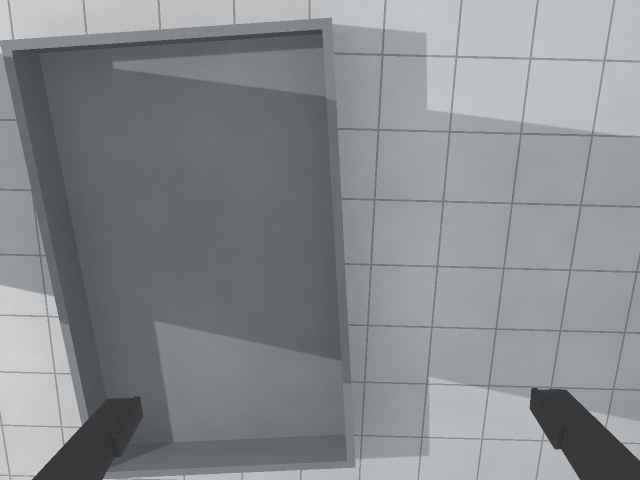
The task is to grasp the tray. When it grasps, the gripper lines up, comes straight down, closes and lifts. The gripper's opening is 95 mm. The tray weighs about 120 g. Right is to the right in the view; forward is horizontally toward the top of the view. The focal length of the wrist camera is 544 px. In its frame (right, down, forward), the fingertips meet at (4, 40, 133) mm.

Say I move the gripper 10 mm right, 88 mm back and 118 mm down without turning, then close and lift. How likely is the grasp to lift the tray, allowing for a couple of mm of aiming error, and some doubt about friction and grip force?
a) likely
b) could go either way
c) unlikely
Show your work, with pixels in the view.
Open fingertips: (254, 424) and (445, 420)
Their height above the table: 17 mm
Way in: clear.
The fingers overlap it by 7 mm from their tips.
Width at the pads: 3 mm
Once gripped, the pads press on it head-on.
Weight: about 120 g
Center of mass: (205, 264), 105 mm horizontally from the middle of where it's gripped
The pads can hold that.
Answer: a

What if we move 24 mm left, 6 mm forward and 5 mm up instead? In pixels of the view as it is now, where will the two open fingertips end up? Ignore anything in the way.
(31, 395) and (435, 387)

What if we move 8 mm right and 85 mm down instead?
(232, 283) and (472, 277)

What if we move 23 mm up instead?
(106, 469) and (570, 461)
